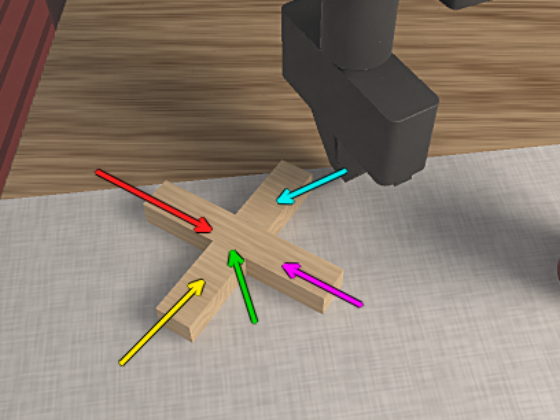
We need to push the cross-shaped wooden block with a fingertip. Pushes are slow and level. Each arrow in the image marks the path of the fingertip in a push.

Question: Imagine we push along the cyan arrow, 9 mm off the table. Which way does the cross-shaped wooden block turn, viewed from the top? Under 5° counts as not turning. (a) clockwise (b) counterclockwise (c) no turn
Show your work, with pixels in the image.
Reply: The push goes from (344, 170) to (279, 200).
In the image, it goes mostly left.
The center of mass is at (240, 244).
The push's line passes above the center of mass.
Pushing left, above the center of mass, turns it counterclockwise.
Answer: b
